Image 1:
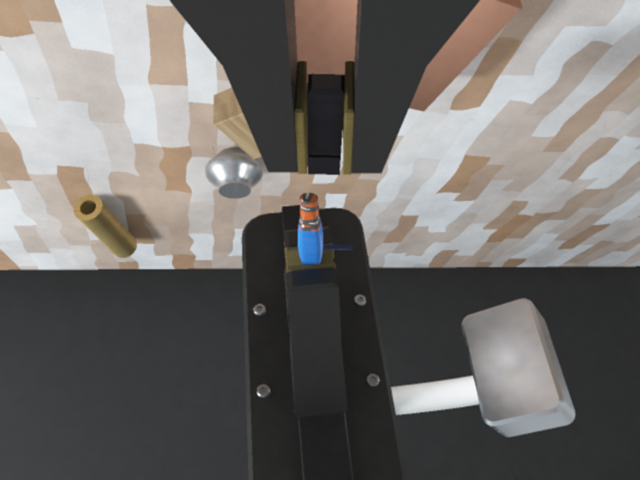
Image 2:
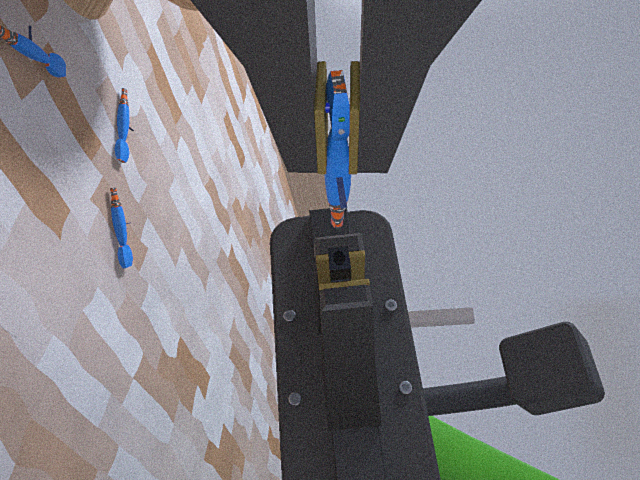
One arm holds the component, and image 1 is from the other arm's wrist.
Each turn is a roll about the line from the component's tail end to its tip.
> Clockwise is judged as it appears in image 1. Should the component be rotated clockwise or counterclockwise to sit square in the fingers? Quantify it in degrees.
Counterclockwise, 8°

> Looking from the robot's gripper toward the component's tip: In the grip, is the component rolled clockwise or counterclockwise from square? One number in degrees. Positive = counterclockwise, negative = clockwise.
8
